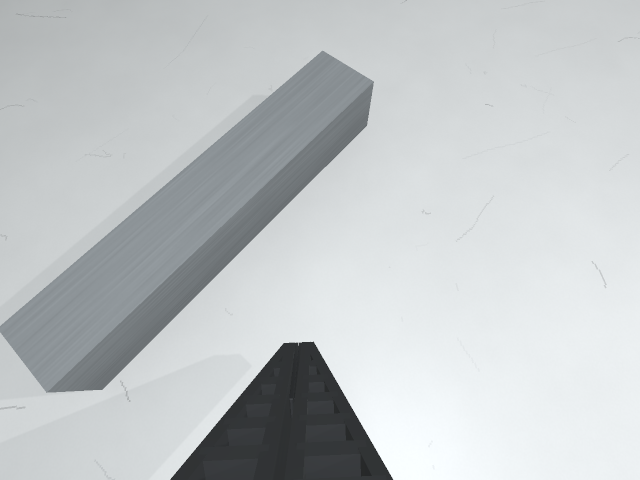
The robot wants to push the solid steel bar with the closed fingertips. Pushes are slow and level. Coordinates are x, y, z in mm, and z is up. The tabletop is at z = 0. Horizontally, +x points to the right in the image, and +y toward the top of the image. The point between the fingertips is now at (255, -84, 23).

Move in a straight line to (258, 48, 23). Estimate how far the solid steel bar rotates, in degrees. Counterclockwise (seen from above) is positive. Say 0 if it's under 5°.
16

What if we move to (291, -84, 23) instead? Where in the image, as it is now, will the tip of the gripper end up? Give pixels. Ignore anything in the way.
(396, 350)

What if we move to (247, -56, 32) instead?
(278, 270)

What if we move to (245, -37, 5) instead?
(283, 248)

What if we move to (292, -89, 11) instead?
(394, 364)
